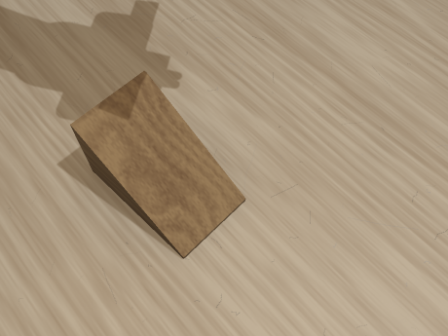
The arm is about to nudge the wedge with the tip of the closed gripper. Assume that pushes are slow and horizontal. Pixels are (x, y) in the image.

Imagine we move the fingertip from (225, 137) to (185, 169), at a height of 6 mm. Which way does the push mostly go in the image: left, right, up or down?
left

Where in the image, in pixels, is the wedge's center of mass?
(151, 159)

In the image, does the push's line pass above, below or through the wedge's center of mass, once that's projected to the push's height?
Below it

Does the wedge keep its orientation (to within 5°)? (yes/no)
no
